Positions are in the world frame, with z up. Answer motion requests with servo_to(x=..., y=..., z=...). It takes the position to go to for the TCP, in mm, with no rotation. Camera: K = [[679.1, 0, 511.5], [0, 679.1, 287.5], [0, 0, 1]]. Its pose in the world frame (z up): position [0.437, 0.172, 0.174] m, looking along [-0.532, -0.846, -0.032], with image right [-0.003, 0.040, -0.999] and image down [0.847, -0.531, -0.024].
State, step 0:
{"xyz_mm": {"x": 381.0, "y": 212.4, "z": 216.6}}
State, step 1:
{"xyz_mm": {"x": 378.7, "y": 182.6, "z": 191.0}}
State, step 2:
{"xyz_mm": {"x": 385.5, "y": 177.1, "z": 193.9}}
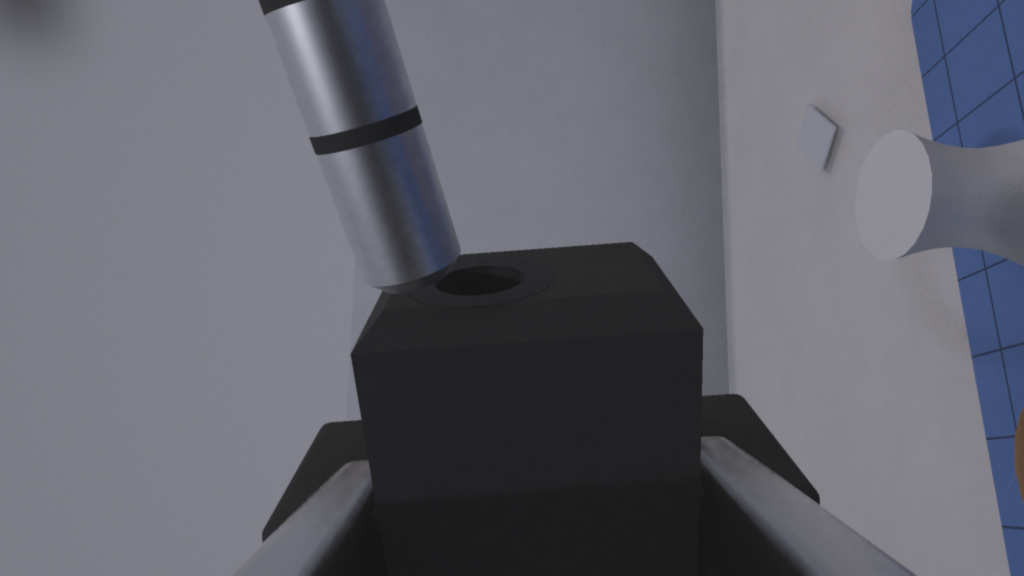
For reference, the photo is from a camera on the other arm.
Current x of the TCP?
385.5 mm
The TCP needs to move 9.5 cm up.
servo_to(x=385.5, y=177.1, z=288.9)
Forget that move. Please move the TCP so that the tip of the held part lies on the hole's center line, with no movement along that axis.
servo_to(x=379.8, y=173.1, z=190.3)
